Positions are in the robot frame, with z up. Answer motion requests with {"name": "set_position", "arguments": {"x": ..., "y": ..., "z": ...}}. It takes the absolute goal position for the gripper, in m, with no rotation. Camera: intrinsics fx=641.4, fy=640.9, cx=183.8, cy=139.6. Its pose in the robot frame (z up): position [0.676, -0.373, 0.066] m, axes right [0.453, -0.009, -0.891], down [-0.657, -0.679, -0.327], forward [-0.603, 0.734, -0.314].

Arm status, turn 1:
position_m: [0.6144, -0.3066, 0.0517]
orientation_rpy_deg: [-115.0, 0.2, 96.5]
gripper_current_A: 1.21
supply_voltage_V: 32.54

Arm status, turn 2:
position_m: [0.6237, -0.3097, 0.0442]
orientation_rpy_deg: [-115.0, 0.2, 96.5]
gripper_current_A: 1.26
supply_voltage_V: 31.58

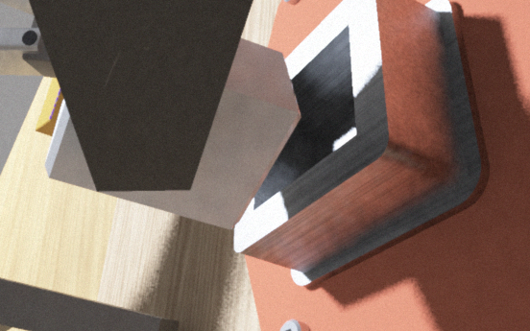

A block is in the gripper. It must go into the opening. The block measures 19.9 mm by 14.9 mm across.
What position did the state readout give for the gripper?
[0.6237, -0.3097, 0.0442]
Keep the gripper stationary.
{"name": "set_position", "arguments": {"x": 0.6237, "y": -0.3097, "z": 0.0442}}
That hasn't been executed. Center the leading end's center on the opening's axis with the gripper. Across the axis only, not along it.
{"name": "set_position", "arguments": {"x": 0.6234, "y": -0.3012, "z": 0.0442}}
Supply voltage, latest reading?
31.58 V
